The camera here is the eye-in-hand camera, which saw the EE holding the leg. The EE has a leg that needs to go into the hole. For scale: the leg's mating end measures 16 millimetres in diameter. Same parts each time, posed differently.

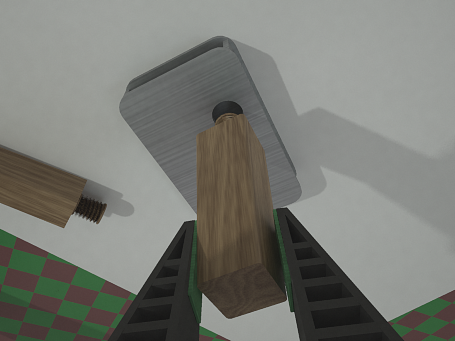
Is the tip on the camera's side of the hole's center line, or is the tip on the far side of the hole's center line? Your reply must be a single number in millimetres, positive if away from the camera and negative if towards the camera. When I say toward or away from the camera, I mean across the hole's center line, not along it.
1.8
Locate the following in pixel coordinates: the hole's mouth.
[227, 115]
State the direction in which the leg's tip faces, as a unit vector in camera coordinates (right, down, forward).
[-0.04, -0.60, 0.80]

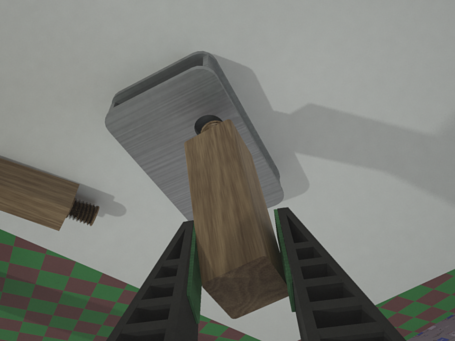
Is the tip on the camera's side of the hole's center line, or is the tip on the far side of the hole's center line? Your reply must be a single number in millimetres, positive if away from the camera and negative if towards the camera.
-4.5
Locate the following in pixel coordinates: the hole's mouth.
[209, 127]
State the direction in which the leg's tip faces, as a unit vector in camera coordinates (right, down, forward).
[-0.13, -0.55, 0.83]

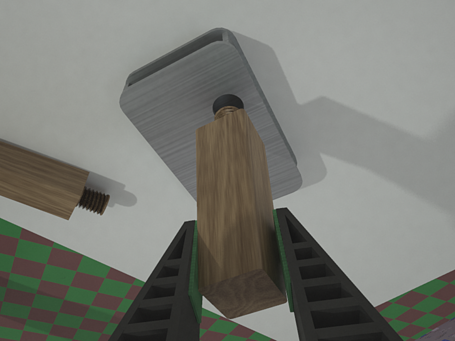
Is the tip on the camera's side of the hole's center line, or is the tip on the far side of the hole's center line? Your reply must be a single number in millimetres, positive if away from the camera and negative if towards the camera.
0.0
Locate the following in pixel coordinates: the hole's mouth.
[228, 108]
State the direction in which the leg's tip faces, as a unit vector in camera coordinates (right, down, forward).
[-0.04, -0.64, 0.76]

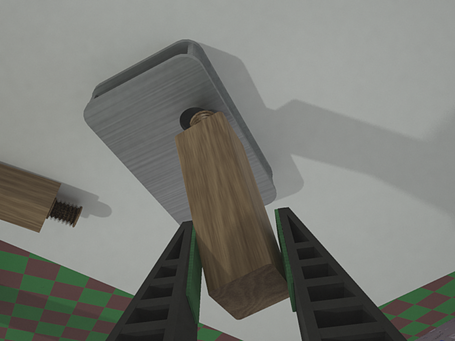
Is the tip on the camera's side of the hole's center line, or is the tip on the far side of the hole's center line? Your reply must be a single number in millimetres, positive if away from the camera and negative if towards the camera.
-1.4
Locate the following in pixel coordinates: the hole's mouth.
[195, 121]
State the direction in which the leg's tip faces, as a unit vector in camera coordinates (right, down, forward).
[-0.19, -0.61, 0.76]

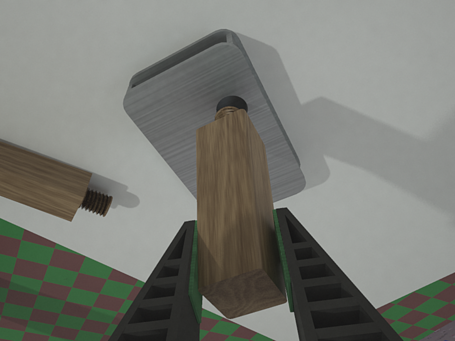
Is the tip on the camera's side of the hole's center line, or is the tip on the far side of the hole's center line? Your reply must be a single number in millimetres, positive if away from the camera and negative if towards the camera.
-0.3
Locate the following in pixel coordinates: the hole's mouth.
[232, 109]
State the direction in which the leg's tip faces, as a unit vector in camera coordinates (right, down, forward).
[-0.04, -0.64, 0.77]

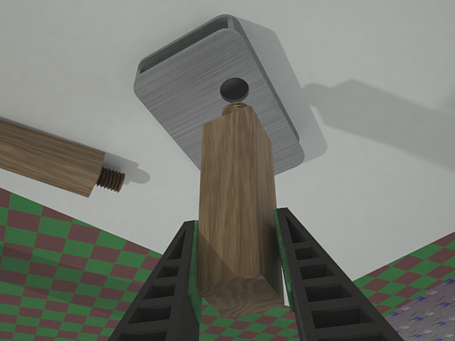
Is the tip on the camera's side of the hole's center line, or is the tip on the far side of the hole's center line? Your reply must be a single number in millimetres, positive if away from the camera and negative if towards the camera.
-4.7
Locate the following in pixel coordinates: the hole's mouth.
[234, 90]
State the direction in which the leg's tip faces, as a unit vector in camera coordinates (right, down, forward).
[0.01, -0.67, 0.74]

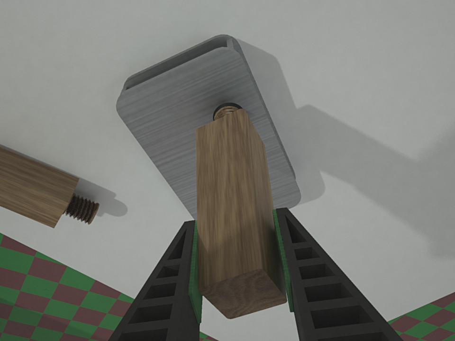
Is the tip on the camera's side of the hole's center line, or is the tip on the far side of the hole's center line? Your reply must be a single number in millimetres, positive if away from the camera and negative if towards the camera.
0.1
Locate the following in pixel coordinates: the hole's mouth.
[229, 117]
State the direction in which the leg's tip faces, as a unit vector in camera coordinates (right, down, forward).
[-0.04, -0.64, 0.76]

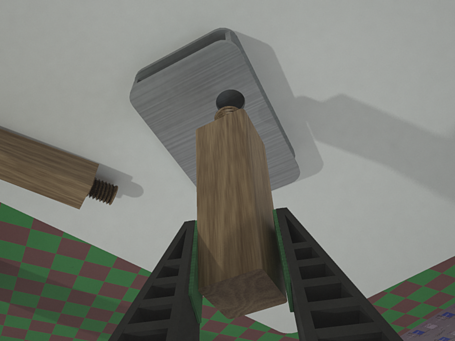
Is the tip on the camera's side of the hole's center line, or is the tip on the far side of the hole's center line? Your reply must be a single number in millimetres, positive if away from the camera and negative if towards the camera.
-5.4
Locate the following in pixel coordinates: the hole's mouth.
[230, 102]
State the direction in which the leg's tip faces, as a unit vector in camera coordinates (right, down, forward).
[-0.04, -0.64, 0.76]
